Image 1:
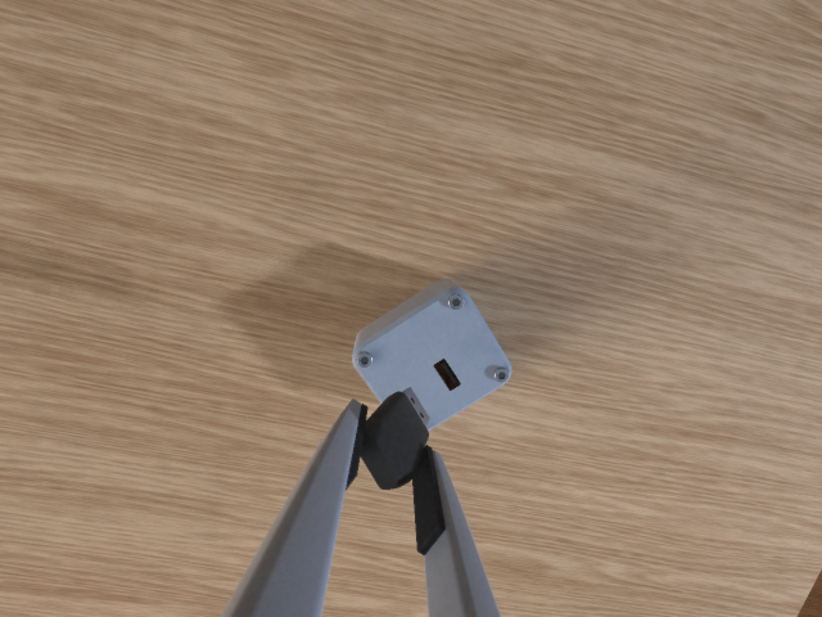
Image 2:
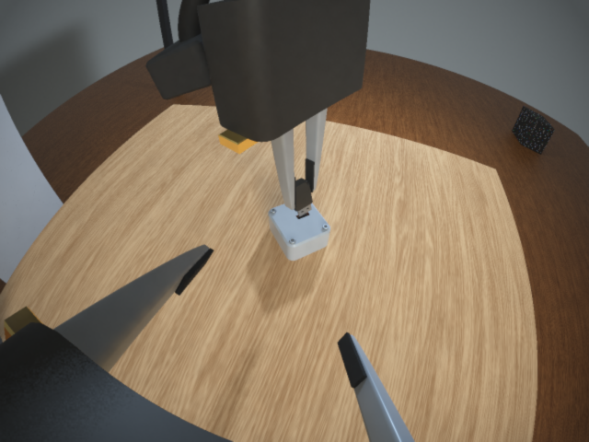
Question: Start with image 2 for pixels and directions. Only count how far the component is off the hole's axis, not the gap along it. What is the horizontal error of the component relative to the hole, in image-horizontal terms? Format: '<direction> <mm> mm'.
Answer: right 1.3 mm
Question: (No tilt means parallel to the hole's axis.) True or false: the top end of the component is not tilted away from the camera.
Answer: True
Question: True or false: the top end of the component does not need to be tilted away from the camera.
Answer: False
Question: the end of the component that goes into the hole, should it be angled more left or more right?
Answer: left
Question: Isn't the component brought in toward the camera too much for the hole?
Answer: Yes
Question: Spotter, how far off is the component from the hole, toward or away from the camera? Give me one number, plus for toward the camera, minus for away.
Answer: +14.1 mm
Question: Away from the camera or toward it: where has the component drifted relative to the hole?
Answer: Toward it
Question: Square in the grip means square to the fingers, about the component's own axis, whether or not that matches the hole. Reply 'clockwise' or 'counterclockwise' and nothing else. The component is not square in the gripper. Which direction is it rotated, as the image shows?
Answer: clockwise
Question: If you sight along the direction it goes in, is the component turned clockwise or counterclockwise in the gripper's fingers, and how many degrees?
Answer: Clockwise, 21 degrees
